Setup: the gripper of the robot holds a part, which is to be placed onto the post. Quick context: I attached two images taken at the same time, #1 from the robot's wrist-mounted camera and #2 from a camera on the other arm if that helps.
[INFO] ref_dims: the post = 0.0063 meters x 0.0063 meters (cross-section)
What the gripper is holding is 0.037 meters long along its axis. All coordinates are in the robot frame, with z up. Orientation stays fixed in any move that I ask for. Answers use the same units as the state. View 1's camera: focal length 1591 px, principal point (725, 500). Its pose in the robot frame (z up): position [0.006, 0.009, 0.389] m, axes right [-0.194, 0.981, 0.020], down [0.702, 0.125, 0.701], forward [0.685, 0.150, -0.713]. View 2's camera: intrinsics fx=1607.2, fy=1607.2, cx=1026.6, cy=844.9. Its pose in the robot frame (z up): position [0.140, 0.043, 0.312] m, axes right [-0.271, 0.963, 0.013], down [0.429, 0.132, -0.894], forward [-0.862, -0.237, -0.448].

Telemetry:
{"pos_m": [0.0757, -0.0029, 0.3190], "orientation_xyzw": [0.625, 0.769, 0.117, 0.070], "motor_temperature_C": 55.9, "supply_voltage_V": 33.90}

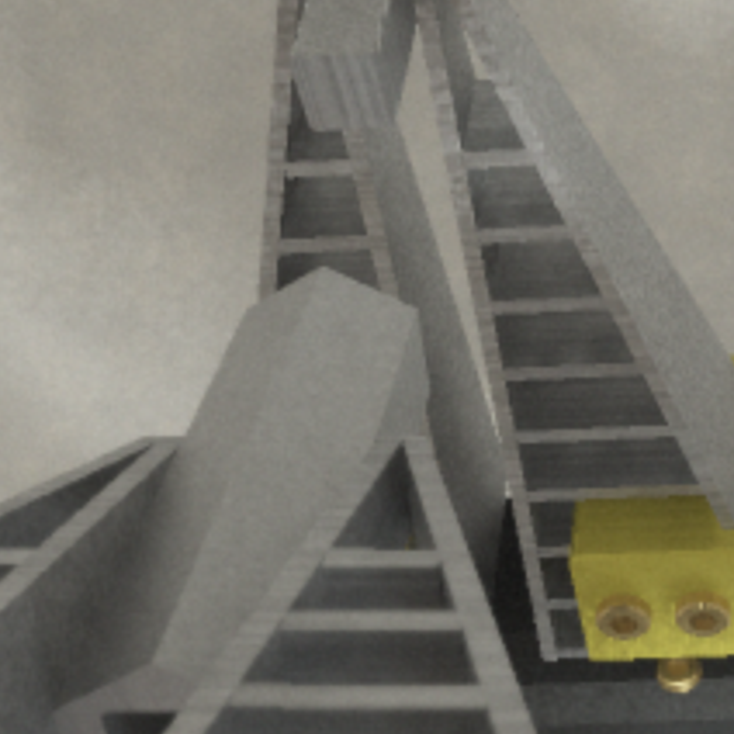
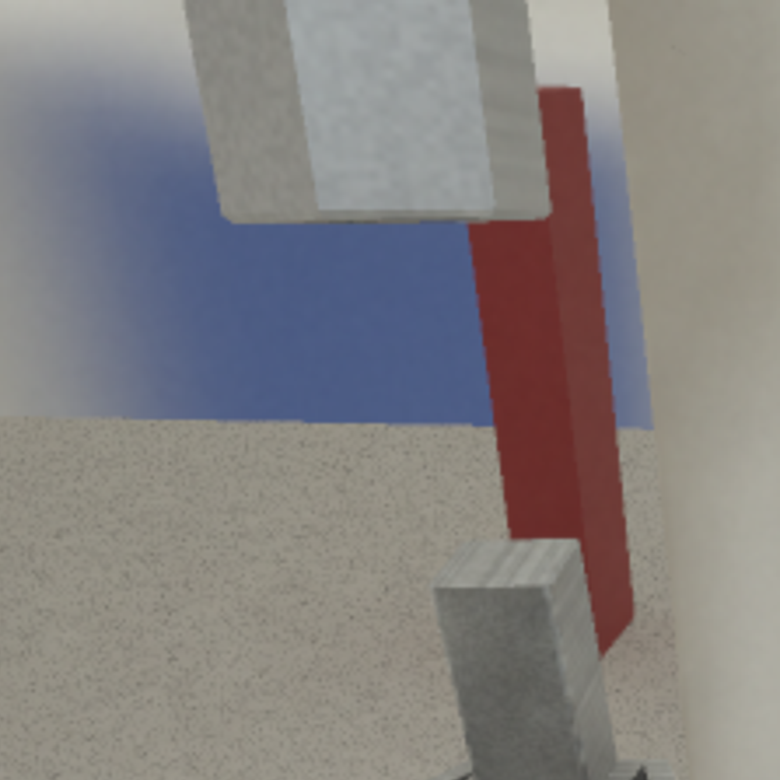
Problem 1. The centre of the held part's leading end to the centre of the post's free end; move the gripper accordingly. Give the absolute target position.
[0.0670, -0.0056, 0.3014]
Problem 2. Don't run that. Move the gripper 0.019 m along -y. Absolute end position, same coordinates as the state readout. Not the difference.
[0.0757, -0.0219, 0.3190]
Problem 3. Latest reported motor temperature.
55.9 C
